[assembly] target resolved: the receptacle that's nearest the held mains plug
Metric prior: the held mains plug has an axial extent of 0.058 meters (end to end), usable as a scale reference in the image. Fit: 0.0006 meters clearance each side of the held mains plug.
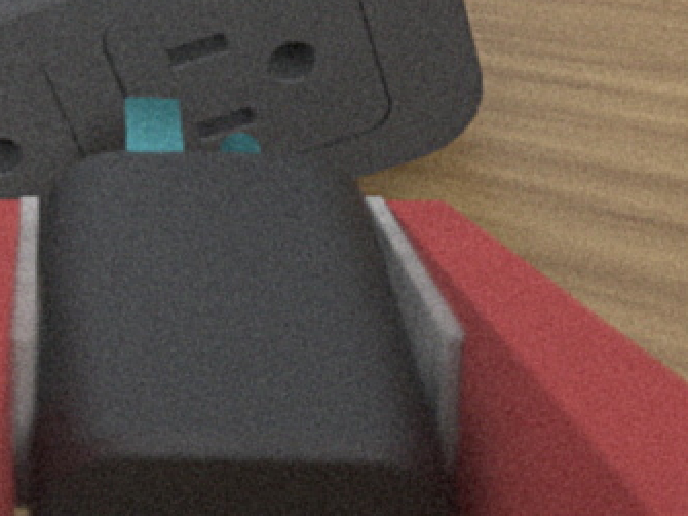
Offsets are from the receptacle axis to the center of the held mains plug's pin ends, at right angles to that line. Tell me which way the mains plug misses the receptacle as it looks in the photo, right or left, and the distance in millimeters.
Left, 9.5 millimeters

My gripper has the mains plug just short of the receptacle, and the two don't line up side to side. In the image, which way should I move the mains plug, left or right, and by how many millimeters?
Right, 9.5 mm

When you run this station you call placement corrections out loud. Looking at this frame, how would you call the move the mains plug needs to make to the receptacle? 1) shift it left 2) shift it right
2

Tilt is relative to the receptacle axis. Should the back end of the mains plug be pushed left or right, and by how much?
Right, 3°

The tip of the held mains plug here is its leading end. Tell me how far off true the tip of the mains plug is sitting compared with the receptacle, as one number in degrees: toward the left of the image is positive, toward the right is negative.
-3°

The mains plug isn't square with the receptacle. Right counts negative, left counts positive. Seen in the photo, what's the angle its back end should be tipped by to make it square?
-3°

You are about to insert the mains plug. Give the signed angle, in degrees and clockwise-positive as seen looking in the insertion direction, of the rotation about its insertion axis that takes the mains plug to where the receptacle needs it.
-20°

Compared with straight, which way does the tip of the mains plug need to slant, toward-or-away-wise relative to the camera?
Toward the camera

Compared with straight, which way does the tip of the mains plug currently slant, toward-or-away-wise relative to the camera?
Away from the camera
